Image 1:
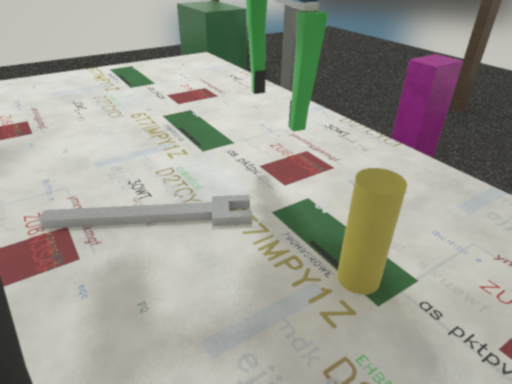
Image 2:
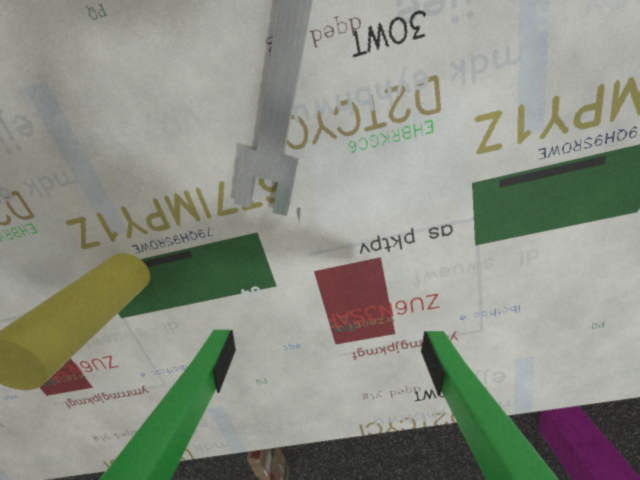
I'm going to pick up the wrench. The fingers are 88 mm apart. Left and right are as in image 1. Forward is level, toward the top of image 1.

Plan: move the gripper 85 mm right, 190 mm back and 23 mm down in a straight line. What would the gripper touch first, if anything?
The cylinder
